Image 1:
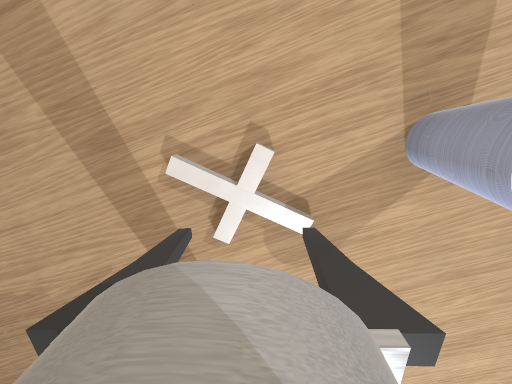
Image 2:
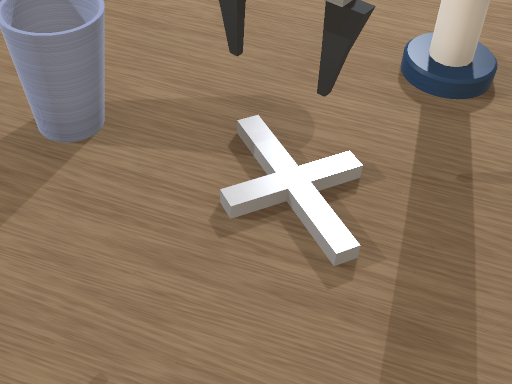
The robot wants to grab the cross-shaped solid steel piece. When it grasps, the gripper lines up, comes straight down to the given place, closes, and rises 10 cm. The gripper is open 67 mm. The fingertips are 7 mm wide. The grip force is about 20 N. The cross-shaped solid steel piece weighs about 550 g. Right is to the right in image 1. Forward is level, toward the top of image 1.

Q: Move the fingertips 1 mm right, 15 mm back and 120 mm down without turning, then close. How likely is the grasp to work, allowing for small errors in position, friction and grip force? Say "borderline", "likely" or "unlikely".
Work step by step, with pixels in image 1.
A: Open fingertips: (226, 192) and (283, 192)
Their height above the table: -9 mm
Way in: a finger hits the cross-shaped solid steel piece at (223, 198).
Answer: unlikely
